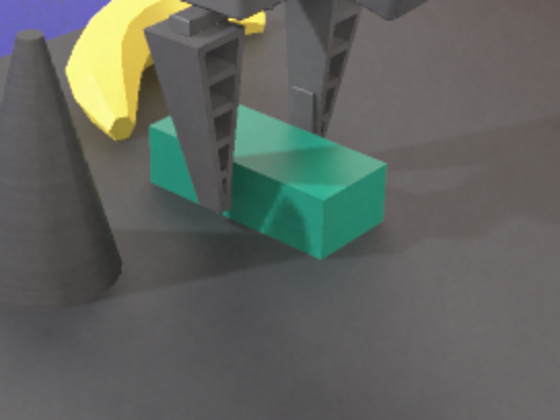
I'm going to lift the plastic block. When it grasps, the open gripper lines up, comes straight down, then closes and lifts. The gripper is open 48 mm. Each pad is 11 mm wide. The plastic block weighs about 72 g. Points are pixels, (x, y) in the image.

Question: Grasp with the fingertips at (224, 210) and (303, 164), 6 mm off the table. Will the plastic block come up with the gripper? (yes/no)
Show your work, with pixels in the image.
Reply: Way in: clear.
The fingers overlap it by 19 mm from their tips.
Width at the pads: 37 mm
Once gripped, the pads press on it head-on.
Weight: about 72 g
Center of mass: (265, 173), 1 mm horizontally from the middle of where it's gripped
The pads can hold that.
Answer: yes
